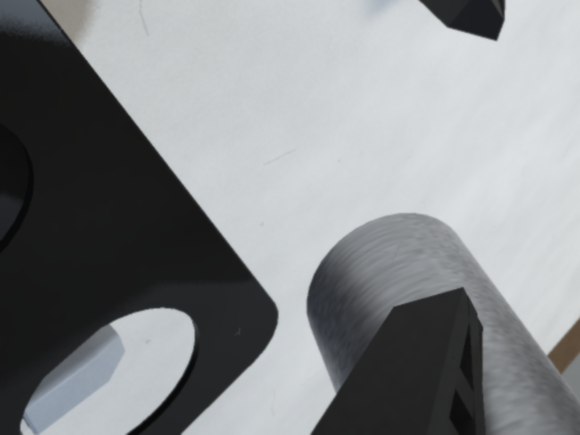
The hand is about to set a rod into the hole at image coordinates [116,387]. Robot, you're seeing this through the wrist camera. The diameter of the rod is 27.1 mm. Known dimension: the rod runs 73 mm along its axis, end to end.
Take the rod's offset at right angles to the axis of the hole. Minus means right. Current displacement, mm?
-38 mm
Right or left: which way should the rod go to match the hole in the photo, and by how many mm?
Left, 38 mm
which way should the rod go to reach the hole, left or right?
left
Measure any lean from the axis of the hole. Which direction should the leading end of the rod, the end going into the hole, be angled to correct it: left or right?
left
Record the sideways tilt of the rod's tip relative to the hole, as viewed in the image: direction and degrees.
Right, 15.4°
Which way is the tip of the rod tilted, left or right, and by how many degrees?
Right, 15.4 degrees
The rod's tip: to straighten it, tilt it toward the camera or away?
Toward, by 21.3°.
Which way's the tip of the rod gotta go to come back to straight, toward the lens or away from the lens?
Toward
